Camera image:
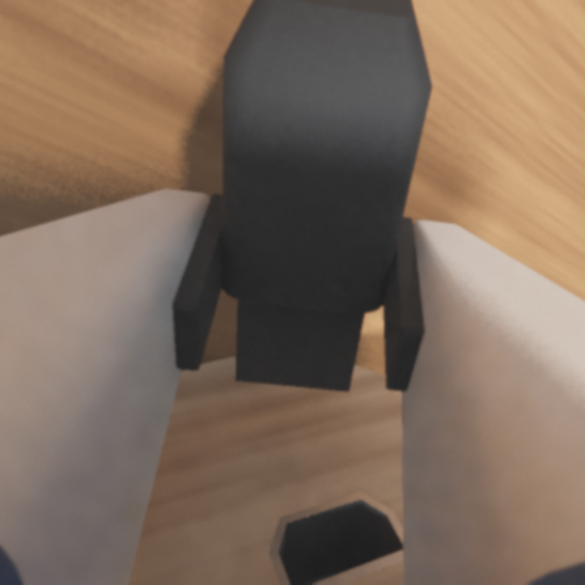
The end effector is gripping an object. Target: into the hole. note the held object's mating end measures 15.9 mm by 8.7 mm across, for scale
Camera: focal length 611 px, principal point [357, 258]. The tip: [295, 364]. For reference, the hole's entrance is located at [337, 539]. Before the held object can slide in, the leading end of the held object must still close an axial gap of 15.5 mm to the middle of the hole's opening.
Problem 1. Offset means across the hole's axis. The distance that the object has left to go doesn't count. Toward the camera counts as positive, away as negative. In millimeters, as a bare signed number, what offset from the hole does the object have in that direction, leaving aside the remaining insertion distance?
-16.2
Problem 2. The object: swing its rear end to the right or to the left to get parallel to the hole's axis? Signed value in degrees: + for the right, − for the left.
-1
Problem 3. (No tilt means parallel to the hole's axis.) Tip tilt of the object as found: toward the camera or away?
As found, the tip is tilted 6° away from the camera.
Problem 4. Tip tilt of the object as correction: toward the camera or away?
As correction, the tip should be tilted 6° toward the camera.
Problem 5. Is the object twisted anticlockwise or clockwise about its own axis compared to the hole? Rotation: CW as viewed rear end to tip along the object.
clockwise
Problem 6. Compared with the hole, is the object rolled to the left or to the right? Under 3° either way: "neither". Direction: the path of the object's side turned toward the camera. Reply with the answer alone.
left
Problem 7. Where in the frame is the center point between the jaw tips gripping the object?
[310, 235]
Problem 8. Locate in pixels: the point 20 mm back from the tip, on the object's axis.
[307, 256]
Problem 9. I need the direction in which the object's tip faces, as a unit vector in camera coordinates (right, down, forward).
[-0.14, 0.78, 0.61]
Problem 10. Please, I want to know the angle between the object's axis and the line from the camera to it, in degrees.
42
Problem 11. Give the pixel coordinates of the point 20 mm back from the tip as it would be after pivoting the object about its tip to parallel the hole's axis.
[307, 246]
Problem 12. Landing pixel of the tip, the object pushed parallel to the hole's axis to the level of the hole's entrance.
[287, 437]
